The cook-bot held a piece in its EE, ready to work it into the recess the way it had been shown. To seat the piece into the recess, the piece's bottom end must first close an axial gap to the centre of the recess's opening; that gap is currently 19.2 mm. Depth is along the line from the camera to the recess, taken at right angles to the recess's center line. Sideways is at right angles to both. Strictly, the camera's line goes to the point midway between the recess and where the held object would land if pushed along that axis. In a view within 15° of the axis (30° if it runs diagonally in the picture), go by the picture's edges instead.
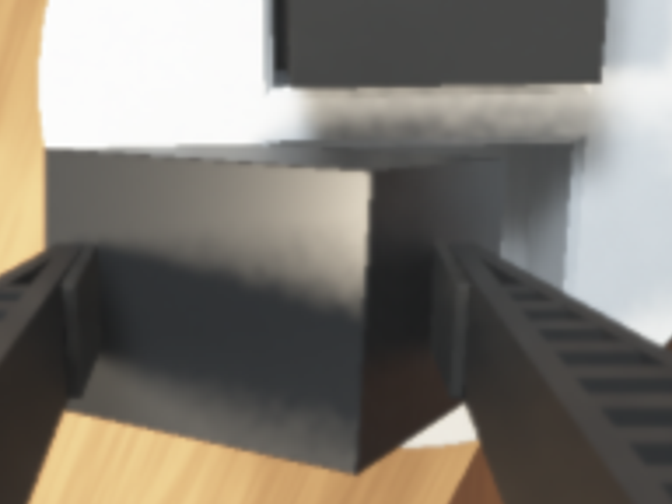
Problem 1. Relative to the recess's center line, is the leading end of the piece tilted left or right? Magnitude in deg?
Right, 24°

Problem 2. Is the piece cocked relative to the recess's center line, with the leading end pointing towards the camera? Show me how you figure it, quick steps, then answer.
Leading end at [358, 258]
50 mm back along its center line: [228, 291]
If it were straight, that would be at [385, 348]
The difference has a component of 96.0 px towards the camera
At about 5.99 px/mm, that's 96.0 / 5.99 = 16.0 mm
Its rear end leans asin(16.0 / 50) = 19° that way, so its leading end points away from the camera
So: No

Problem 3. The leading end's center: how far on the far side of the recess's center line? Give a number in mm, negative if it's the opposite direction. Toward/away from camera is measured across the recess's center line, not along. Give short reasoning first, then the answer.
Leading end at [358, 258], recess at [422, 258]
Gap along the axis ≈ 19.2 mm
Pushed straight in, it lands at [351, 234]
Its miss has a component of 49.4 px towards the camera
Scale that way ≈ 4.38 px/mm
Offset = 49.4 / 4.38 = 11.3 mm
So: -11.3

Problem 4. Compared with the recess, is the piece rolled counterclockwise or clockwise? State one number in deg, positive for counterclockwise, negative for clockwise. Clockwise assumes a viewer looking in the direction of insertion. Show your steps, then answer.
Across its leading end, its midline runs from [353, 363] to [364, 150]
Matched to the recess, that would run from [355, 363] to [362, 150]
So it's rolled about 1° clockwise
So: -1

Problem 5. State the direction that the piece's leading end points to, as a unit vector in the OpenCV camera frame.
[0.49, -0.13, 0.86]
